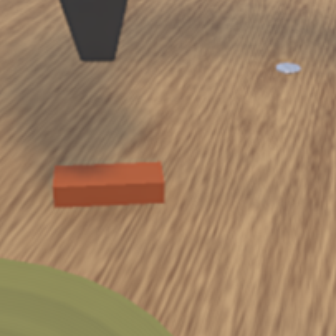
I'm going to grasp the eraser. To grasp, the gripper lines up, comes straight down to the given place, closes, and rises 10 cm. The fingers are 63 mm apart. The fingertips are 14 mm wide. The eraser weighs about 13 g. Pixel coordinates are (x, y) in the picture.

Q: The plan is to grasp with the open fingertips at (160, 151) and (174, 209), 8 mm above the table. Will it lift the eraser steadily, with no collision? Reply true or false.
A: true
